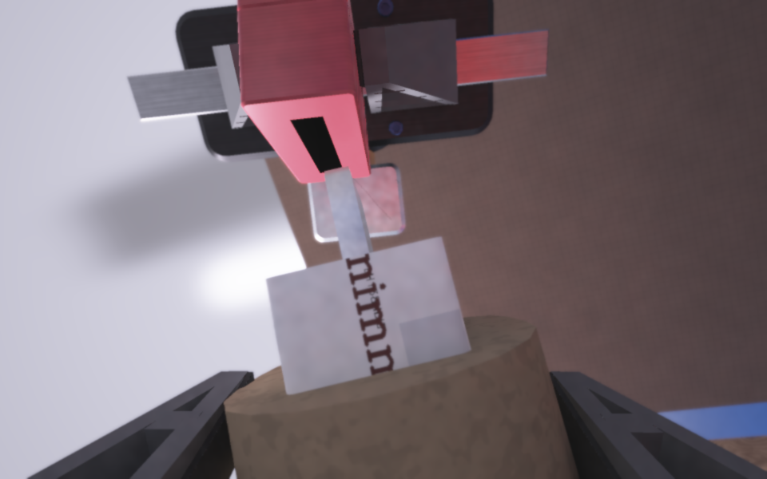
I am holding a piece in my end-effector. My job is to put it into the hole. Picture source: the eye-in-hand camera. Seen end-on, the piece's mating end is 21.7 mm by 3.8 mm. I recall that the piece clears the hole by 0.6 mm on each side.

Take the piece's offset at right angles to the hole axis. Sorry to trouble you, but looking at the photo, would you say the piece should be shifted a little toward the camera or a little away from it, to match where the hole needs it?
away
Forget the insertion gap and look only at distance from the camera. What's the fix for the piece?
Move it away from the camera.
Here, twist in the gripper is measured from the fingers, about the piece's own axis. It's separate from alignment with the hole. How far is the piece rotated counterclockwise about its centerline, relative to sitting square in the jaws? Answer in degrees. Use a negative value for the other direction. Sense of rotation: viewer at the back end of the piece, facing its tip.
-1
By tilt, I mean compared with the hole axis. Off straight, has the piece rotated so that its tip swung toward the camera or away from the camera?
Toward the camera
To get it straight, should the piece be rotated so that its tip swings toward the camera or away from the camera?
Away from the camera
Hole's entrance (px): [321, 149]
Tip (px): [345, 187]
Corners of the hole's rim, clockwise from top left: [289, 119], [322, 116], [343, 170], [320, 173]
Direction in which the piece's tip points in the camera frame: [-0.23, -0.96, 0.13]
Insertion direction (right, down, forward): [-0.10, -0.98, 0.18]
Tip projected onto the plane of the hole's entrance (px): [341, 143]
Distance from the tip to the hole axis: 4 mm
